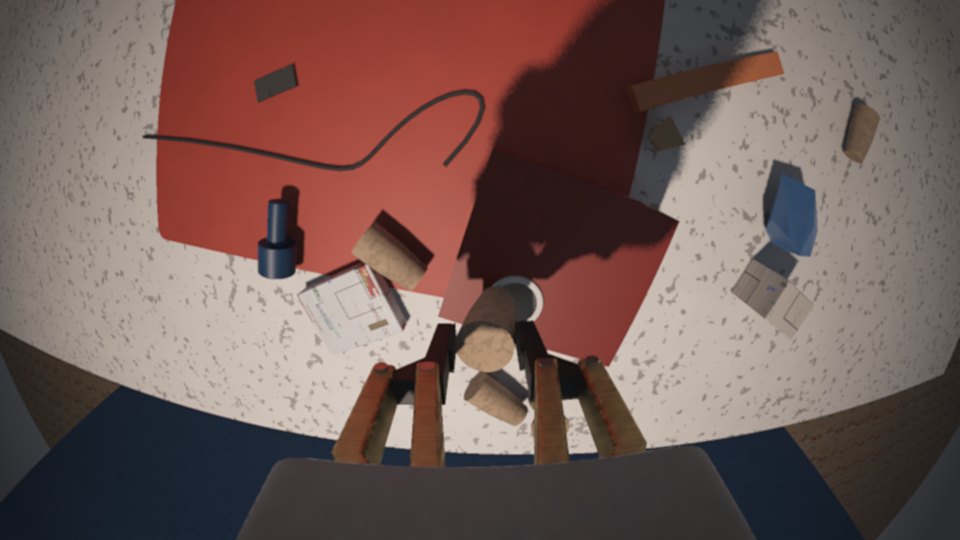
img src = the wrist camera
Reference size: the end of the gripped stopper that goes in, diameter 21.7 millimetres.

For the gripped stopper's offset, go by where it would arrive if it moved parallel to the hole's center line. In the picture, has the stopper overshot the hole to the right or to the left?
It has overshot to the left.
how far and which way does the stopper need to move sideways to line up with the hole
8.7 mm right
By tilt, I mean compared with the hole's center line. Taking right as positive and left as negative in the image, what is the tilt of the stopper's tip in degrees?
6°
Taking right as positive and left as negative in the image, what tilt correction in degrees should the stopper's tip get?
-6°
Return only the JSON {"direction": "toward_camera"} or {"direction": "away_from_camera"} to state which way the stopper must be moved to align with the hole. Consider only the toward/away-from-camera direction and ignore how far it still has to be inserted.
{"direction": "away_from_camera"}
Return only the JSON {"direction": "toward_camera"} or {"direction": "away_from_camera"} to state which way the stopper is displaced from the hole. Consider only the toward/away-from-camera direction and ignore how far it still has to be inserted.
{"direction": "toward_camera"}
